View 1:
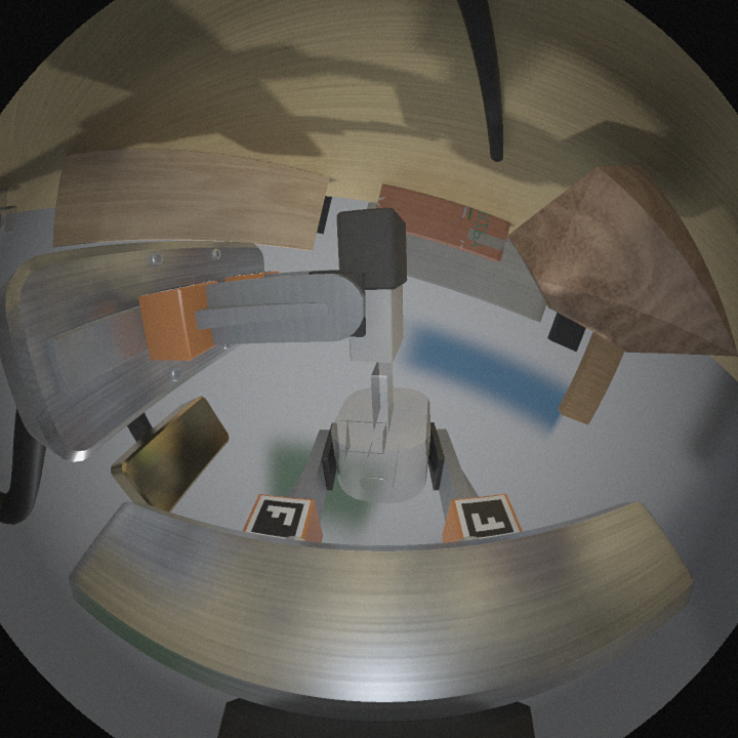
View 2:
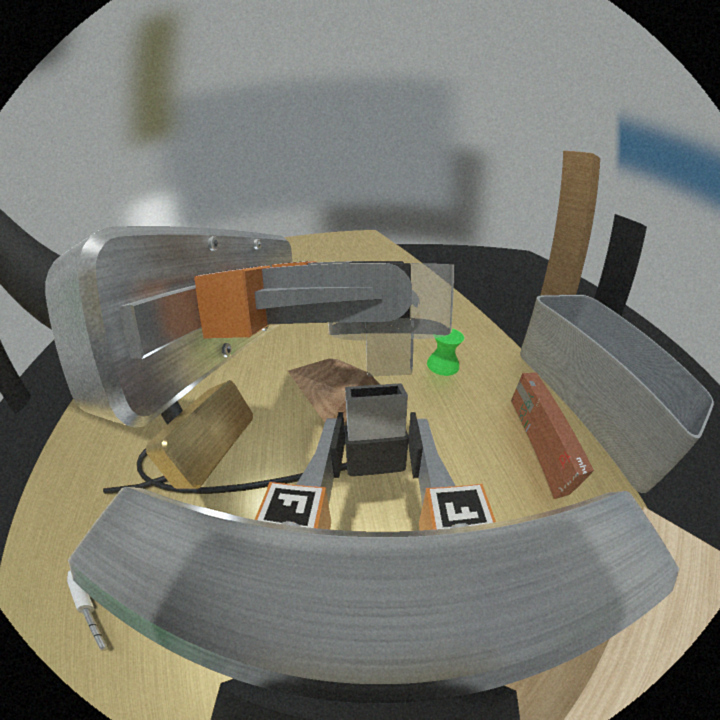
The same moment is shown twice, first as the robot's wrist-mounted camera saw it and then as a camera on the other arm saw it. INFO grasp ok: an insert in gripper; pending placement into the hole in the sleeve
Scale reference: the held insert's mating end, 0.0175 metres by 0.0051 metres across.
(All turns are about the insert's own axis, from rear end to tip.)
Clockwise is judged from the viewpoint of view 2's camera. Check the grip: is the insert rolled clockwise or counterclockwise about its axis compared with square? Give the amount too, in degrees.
8 degrees counterclockwise
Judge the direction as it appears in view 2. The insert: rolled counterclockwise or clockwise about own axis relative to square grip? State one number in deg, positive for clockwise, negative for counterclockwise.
-8
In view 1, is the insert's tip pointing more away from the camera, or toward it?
Toward
